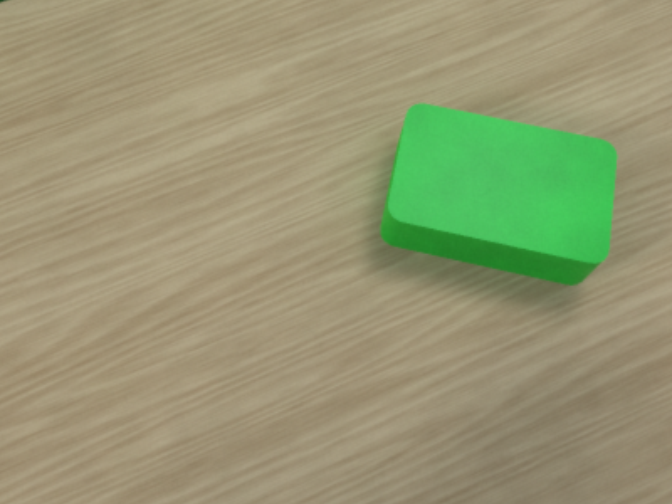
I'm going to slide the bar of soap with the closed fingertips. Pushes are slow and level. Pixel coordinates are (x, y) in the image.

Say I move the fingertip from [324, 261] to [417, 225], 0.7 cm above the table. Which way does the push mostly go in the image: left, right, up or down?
right

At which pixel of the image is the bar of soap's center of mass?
[495, 193]

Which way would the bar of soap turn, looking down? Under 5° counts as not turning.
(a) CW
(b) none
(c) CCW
b
